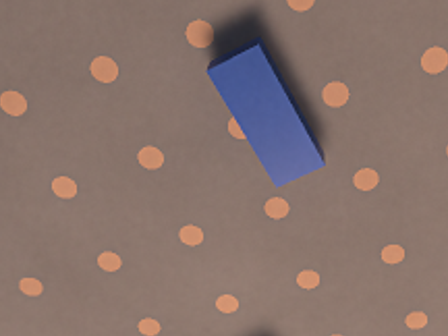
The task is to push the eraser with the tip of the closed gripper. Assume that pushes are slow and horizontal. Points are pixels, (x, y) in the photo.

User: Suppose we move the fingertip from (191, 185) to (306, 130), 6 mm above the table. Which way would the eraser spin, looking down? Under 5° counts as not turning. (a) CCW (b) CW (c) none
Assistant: a
